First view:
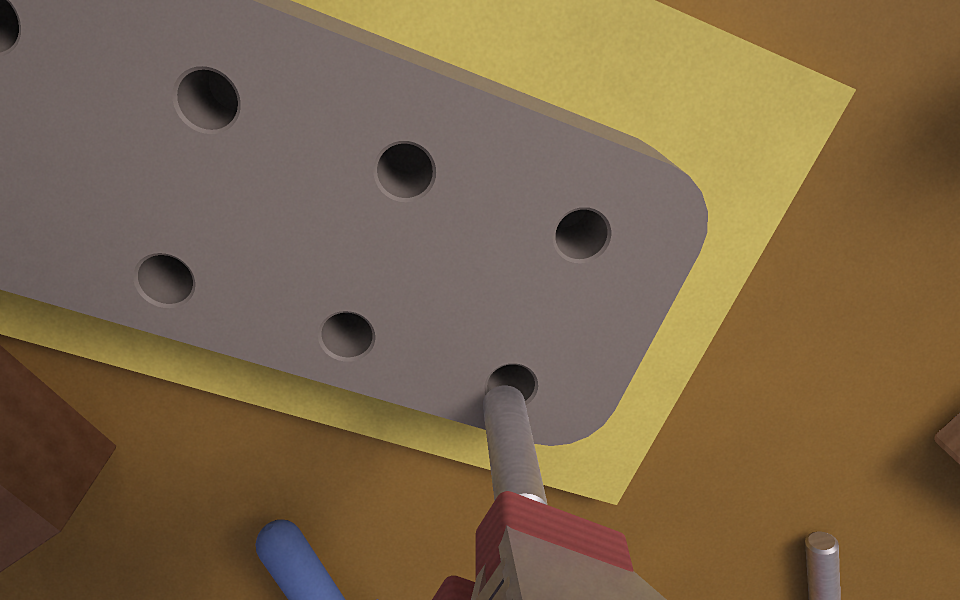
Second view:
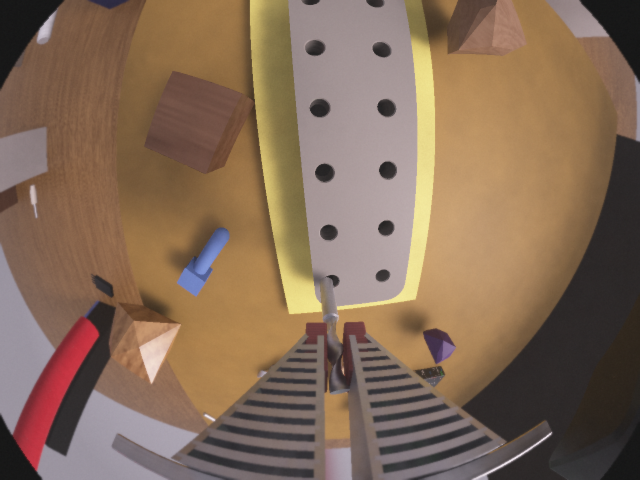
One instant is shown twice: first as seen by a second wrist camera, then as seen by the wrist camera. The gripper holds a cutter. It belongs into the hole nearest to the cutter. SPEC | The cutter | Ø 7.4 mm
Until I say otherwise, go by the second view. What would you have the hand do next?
Move the cutter 3.1 mm right. Then push it straight in.
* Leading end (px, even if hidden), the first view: [503, 401]
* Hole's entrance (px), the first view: [511, 386]
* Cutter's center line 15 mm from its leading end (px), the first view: [512, 453]
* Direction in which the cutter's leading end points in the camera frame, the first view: [-0.06, -0.41, 0.91]
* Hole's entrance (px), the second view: [331, 281]
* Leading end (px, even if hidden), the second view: [325, 281]
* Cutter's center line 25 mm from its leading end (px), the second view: [329, 312]
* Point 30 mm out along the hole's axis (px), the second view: [337, 319]
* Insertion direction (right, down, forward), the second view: [-0.06, -0.48, 0.88]
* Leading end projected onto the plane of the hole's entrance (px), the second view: [325, 281]
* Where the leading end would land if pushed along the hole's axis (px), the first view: [503, 400]

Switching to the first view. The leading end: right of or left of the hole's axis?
Left

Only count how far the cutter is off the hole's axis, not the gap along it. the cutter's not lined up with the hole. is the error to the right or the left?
to the left
